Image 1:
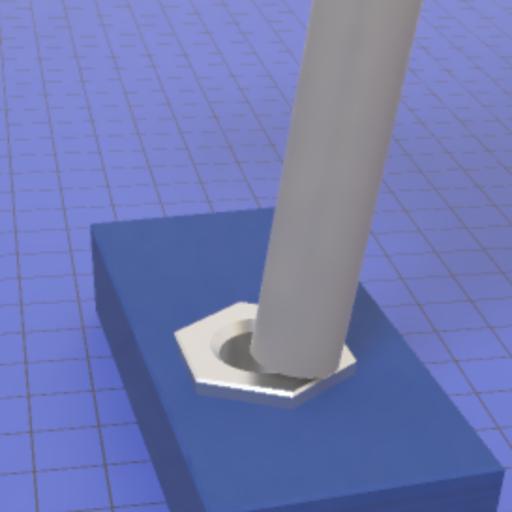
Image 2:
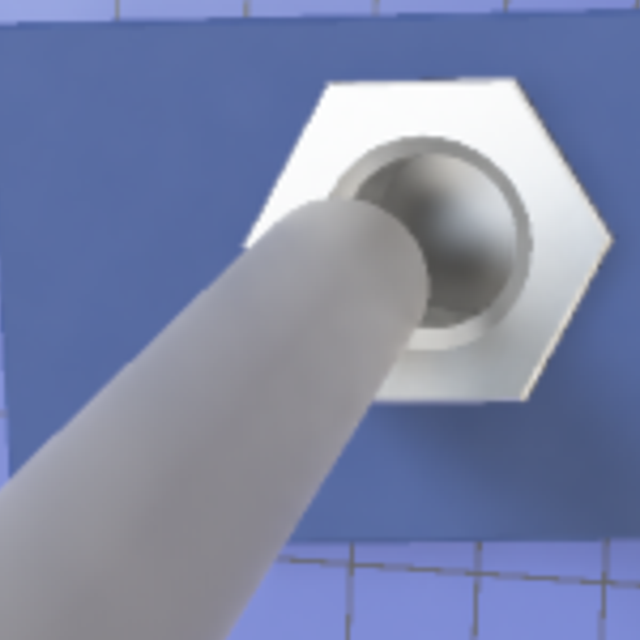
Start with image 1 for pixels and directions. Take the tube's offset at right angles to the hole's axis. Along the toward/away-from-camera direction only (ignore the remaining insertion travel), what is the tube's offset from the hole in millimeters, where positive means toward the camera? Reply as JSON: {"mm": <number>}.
{"mm": 5}

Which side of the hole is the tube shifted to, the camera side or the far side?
The camera side, 5 mm.

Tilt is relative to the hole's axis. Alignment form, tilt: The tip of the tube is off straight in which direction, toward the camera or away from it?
The tip is off straight by 5° toward the camera.

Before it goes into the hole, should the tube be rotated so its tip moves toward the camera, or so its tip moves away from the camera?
It should be rotated so its tip moves away from the camera.

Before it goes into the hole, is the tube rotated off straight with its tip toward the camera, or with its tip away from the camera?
It's rotated with its tip toward the camera.

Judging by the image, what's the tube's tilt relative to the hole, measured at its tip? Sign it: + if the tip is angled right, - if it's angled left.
-8°

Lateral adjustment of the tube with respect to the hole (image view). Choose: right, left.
Left
